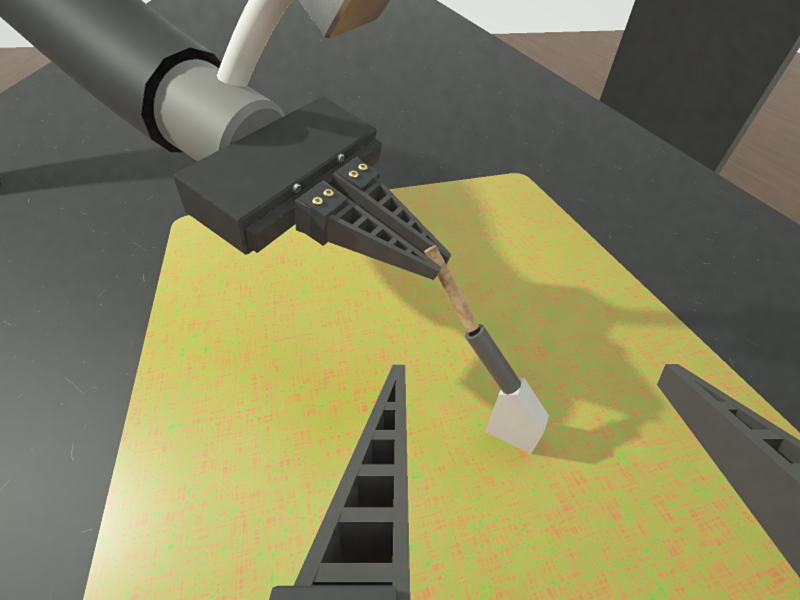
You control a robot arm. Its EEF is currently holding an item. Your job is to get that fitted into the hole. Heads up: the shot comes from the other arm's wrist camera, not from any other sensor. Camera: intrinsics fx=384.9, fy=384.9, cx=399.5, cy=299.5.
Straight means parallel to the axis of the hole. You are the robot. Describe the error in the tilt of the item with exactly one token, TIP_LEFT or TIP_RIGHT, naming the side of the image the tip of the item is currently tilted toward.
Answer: TIP_LEFT
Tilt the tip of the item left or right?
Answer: Right
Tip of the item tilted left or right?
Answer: Left
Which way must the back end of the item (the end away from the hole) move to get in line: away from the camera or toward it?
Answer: Toward it
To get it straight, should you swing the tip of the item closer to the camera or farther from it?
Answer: farther
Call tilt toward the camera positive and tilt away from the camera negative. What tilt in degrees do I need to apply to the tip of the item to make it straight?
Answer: -5°
